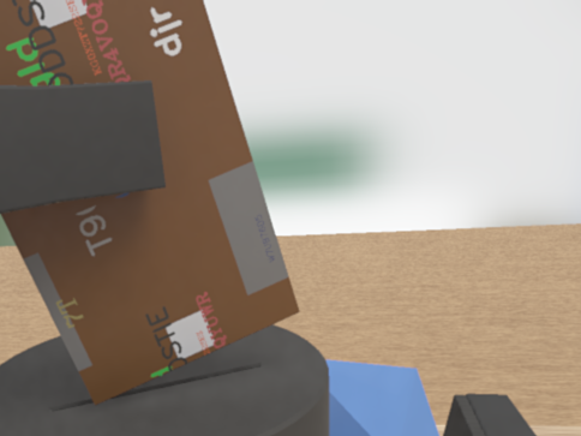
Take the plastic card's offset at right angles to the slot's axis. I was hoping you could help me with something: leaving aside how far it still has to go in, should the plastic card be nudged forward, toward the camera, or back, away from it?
back

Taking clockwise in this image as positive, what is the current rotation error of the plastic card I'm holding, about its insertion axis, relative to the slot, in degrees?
+2°

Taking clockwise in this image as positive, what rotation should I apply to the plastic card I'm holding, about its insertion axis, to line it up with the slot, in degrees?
-2°

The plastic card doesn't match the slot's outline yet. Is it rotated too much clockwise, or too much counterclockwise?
It's rotated too much clockwise.

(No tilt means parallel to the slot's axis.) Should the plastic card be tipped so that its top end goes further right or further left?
right

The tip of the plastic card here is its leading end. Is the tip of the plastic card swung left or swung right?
It's swung right.

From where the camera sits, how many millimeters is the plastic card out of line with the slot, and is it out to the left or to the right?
10.0 mm, to the right

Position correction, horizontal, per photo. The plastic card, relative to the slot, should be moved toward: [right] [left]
Left

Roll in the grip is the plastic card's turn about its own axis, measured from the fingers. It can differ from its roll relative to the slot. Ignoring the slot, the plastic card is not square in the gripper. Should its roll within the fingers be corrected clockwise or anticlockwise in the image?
Anticlockwise

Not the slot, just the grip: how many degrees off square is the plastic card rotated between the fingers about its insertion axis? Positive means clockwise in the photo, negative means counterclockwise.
13°
